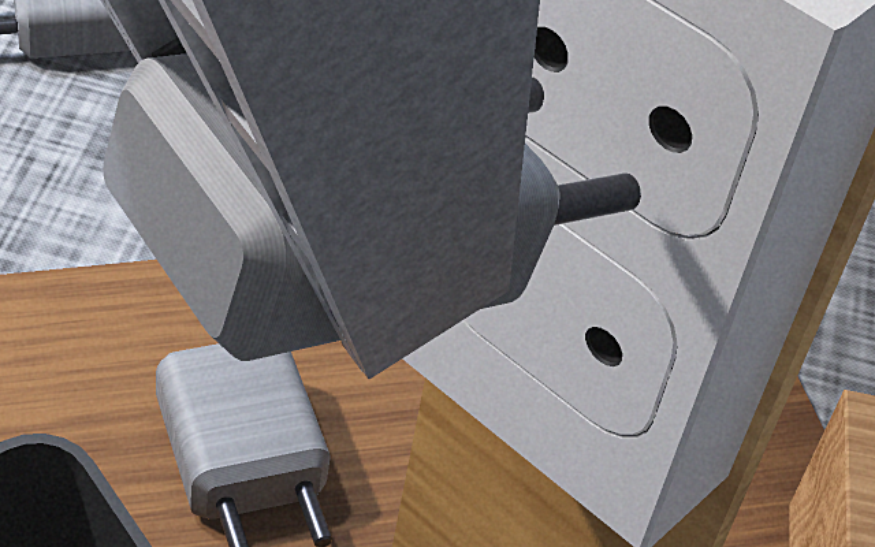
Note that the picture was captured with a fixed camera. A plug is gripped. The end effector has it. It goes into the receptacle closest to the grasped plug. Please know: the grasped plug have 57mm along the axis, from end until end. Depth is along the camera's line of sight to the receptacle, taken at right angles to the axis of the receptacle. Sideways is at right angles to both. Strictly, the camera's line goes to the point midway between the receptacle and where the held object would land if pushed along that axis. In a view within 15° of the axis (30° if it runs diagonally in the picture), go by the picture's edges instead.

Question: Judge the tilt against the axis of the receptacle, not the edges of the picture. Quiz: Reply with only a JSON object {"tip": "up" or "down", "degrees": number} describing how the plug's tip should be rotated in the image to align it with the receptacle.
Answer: {"tip": "up", "degrees": 19}

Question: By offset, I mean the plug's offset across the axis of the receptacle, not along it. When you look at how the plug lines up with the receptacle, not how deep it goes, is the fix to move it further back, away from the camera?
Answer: Yes

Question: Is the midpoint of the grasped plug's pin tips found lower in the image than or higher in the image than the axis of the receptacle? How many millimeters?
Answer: 3.3 mm lower

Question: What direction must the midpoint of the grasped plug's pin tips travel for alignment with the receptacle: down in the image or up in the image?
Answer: up

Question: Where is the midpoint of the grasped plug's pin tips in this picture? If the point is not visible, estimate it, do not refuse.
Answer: (581, 141)

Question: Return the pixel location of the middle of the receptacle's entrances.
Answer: (608, 88)

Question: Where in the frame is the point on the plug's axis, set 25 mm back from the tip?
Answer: (413, 169)

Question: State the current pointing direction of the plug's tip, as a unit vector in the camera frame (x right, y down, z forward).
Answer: [0.85, -0.14, 0.50]

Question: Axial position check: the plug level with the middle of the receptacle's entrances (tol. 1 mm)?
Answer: no

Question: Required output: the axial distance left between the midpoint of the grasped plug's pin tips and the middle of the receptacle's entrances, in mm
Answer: 9.7

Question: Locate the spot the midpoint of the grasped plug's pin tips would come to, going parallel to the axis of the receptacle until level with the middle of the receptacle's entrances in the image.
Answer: (631, 105)

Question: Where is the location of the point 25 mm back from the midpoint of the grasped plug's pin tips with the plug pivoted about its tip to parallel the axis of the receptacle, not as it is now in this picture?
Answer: (440, 242)

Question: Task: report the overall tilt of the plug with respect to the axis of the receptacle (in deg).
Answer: 20
